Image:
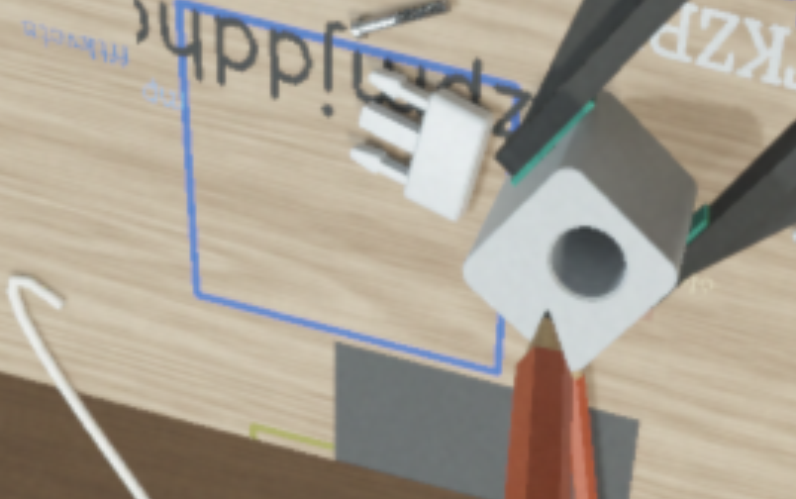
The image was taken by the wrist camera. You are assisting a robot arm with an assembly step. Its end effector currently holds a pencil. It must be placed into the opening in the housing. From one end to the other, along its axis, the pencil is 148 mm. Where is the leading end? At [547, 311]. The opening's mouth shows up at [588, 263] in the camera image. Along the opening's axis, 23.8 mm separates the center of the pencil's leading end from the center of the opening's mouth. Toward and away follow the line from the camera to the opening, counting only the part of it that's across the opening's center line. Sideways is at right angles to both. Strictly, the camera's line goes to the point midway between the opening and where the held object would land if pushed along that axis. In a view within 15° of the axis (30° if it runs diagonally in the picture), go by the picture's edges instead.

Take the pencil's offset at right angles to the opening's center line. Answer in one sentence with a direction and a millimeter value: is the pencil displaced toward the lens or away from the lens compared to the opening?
It is displaced 2.1 mm toward the lens.

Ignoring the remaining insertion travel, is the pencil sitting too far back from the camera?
No.

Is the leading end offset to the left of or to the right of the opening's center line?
left

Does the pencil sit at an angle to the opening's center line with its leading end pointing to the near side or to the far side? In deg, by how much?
6° to the far side

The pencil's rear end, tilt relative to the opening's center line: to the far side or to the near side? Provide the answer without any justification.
near side

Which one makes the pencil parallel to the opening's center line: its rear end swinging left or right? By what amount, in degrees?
7° left

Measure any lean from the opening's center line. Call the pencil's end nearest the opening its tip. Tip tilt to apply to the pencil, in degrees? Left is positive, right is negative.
-7°
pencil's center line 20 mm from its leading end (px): [544, 371]
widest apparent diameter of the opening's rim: 78 px
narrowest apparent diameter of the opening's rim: 68 px
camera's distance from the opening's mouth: 25.8 cm
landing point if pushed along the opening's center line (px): [572, 244]
